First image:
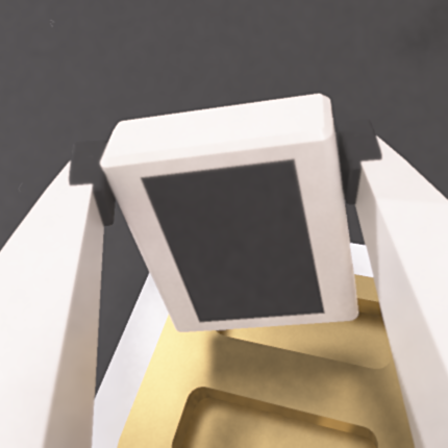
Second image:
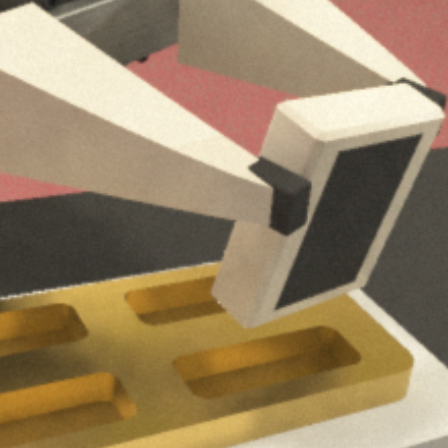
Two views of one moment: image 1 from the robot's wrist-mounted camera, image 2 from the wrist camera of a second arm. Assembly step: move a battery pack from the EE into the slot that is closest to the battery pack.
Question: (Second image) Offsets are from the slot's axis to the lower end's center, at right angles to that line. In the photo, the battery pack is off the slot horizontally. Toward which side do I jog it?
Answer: The left side

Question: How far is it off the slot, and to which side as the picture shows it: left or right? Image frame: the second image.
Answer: 3 mm to the right

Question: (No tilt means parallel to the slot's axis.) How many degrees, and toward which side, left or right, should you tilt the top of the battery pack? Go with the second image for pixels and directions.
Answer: 11 degrees, left

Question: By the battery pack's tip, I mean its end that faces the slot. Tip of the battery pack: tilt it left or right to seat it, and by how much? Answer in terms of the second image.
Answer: Right by 11°

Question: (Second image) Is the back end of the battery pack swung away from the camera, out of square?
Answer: No

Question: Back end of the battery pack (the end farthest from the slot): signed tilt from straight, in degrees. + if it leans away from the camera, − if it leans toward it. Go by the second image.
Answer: -6°

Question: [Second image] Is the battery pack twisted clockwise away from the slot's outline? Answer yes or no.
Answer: No

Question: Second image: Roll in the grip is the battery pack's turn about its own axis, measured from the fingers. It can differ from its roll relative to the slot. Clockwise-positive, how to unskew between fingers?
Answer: -9°

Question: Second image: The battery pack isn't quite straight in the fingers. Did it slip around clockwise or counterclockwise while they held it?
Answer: It slipped around clockwise, 9 degrees.

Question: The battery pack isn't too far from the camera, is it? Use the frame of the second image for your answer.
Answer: Yes, it is.

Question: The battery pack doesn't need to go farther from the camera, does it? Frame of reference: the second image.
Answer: No, it doesn't.

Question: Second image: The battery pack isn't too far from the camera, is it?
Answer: Yes, it is.
